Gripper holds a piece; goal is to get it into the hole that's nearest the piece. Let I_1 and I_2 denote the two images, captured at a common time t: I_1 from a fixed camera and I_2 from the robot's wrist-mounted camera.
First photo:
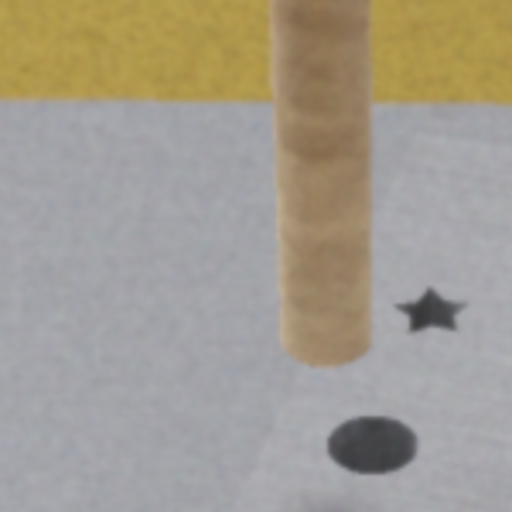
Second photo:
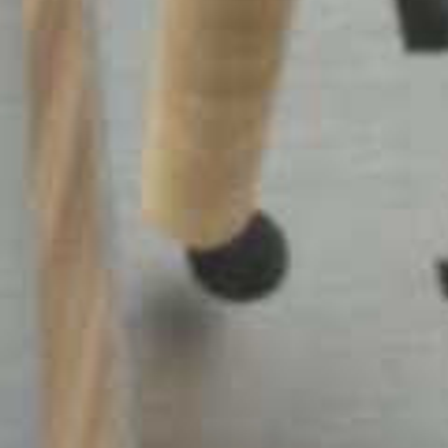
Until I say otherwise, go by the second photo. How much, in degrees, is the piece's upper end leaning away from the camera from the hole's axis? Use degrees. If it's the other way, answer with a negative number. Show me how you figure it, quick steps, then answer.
If it were straight, the piece would be seen about 26° from end-on
It's seen about 26° from end-on
Its upper end leans 26 - 26 = 0°
=> 0
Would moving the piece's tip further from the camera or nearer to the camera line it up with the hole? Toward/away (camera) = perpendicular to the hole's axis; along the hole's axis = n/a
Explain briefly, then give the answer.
The second photo: tip at (197, 200), hole at (237, 252)
The first photo: tip at (326, 346), hole at (372, 444)
Let g be the gap along the axis, d the offset away from the second photo's camera, and s the offset to the right in the second photo
s ≈ -4.2 mm
In the second photo it looks 3.3 mm out along the axis: 0.41 g + 0.91 d + 0.03 s = 3.3
In the first photo it looks 9.8 mm out along the axis: 0.76 g + 0.54 d - 0.35 s = 9.8
Solving: g = 12.2 mm, d = -1.7 mm
=> Further
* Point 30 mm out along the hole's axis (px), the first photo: (371, 202)
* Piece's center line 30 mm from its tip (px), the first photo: (321, 89)
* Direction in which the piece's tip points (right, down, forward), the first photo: [0.01, 0.76, 0.66]
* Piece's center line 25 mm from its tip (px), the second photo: (221, 43)
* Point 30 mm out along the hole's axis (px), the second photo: (273, 84)
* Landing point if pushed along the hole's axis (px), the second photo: (188, 261)
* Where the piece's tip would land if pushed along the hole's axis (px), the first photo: (328, 440)
